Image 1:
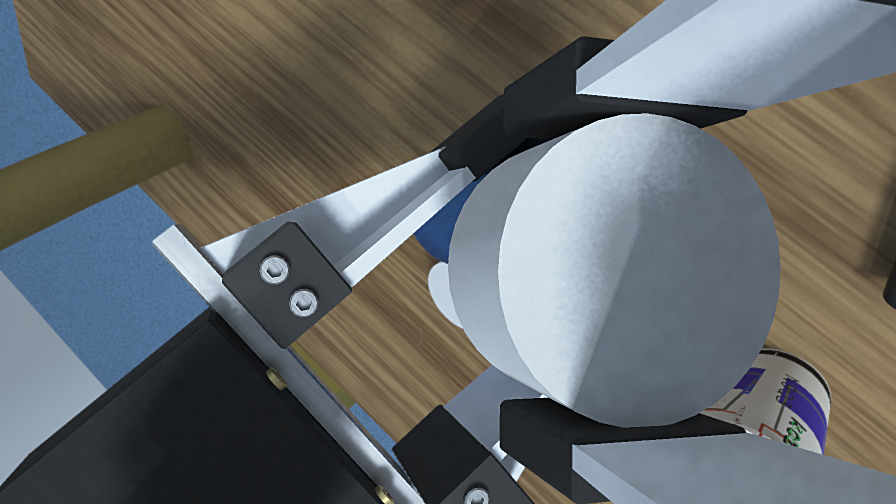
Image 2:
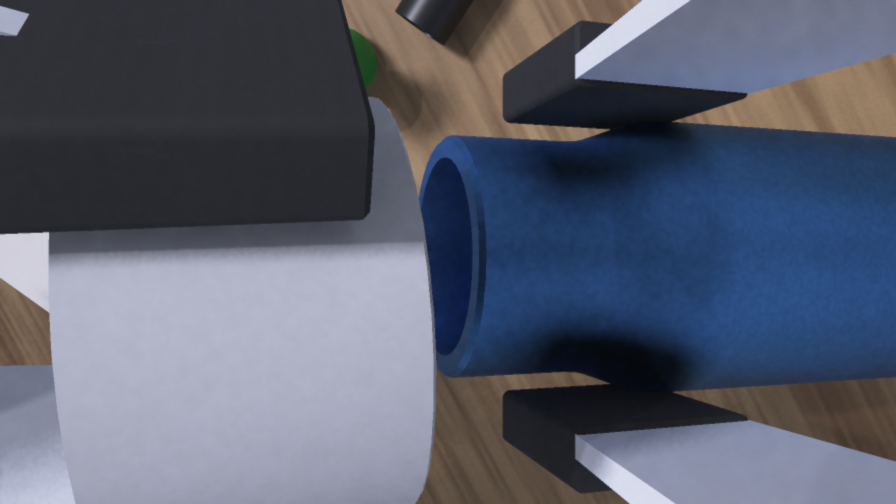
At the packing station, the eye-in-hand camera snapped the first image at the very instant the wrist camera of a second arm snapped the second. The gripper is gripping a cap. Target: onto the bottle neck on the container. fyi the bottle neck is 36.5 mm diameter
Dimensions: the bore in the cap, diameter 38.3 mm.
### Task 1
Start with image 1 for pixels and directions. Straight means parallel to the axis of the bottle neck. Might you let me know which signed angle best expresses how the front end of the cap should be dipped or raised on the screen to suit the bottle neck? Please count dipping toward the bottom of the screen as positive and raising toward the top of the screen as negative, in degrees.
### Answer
-3°
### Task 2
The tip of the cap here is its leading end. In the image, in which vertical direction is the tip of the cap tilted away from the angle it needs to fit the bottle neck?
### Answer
Down
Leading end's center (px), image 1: [566, 266]
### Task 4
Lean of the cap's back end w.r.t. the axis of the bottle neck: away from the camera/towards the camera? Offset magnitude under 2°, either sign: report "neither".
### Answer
Towards
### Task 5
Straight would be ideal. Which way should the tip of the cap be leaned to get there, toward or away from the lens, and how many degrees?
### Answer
Toward the lens, 3°
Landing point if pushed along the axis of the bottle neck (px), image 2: [504, 297]
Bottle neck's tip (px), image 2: [441, 256]
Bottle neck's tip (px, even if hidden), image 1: [637, 195]
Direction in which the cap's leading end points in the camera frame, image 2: [0.95, -0.07, 0.29]
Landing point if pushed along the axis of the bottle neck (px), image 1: [532, 261]
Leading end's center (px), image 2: [381, 299]
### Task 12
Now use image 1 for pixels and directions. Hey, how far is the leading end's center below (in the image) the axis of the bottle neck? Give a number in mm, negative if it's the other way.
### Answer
+14
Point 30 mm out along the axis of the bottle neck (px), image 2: [234, 255]
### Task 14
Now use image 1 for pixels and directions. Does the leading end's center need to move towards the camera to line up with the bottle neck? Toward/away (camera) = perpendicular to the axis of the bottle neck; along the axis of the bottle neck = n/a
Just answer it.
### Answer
No
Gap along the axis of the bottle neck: 14 mm
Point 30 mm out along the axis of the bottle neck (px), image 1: [743, 189]
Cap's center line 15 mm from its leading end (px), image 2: [236, 312]
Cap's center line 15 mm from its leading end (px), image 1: [607, 268]
